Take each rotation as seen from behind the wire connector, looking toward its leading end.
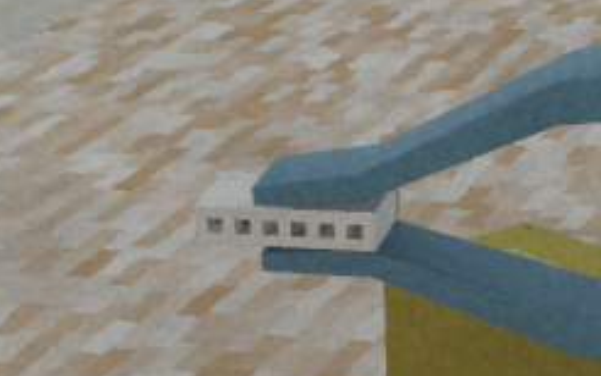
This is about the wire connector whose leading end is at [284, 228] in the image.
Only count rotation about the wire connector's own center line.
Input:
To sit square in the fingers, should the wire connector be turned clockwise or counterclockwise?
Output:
clockwise
